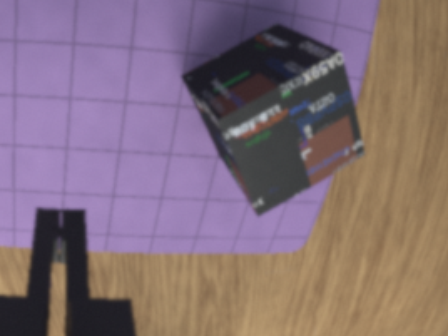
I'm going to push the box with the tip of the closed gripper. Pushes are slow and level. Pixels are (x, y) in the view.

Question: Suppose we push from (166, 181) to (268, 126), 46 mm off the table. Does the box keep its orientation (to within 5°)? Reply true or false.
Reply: true

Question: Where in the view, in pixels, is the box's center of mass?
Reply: (271, 112)

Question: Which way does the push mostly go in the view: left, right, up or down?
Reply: right
